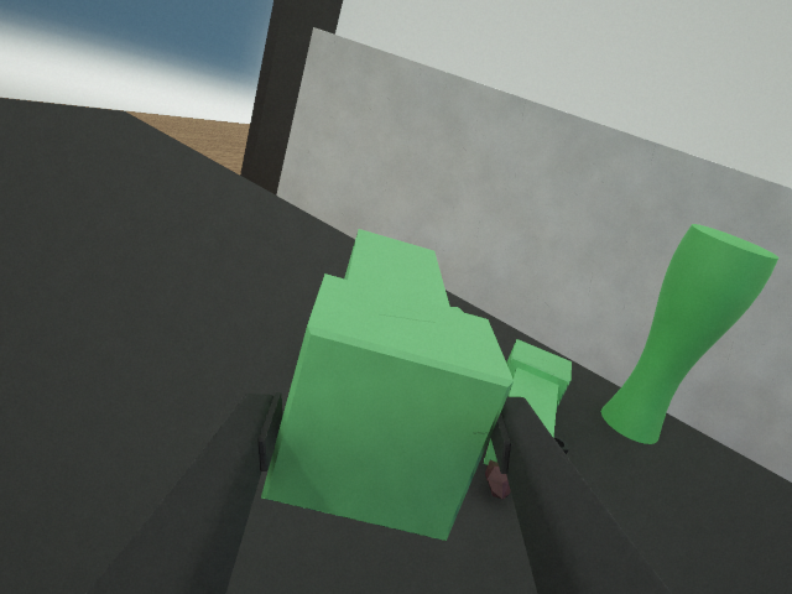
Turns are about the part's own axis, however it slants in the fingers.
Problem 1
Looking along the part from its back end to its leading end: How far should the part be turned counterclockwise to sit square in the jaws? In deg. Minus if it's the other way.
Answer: 16
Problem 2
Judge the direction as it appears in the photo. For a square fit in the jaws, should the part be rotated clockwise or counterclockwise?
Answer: Counterclockwise
